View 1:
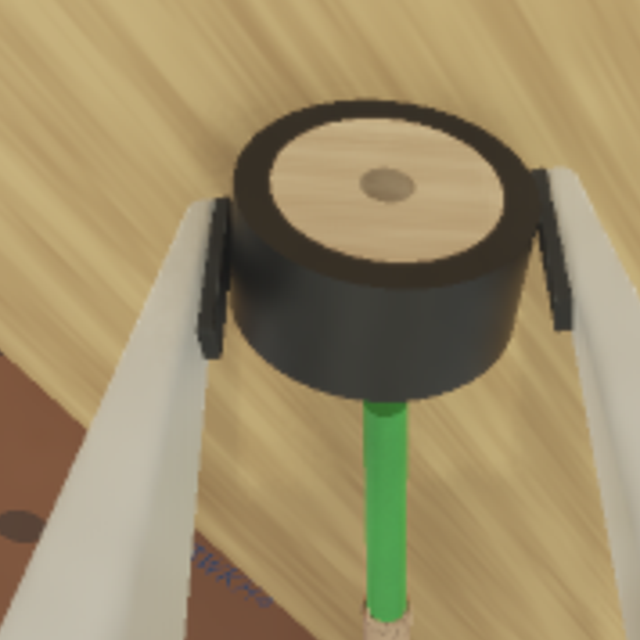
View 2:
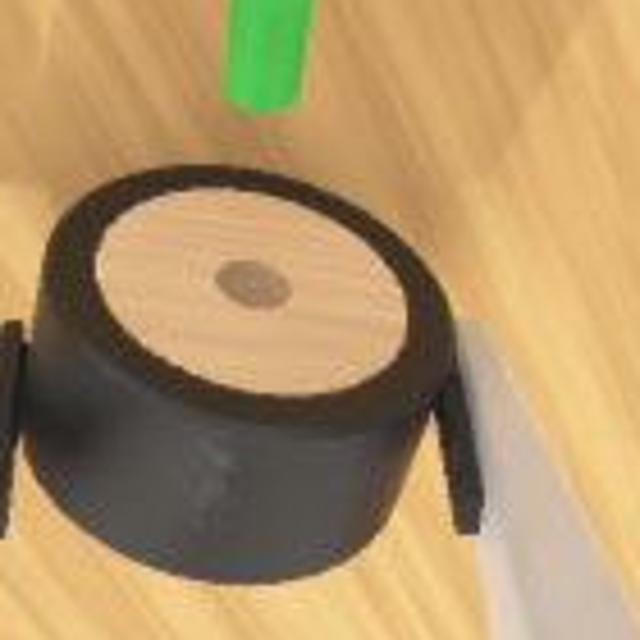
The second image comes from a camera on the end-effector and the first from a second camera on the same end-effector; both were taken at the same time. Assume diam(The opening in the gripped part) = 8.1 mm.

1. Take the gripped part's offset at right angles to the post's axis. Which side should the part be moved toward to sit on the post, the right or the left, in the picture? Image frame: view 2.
left
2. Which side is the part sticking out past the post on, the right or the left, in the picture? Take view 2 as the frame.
right
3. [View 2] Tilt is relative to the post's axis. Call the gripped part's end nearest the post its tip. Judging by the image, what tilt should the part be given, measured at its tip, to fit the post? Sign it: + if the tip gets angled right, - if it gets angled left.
-6°
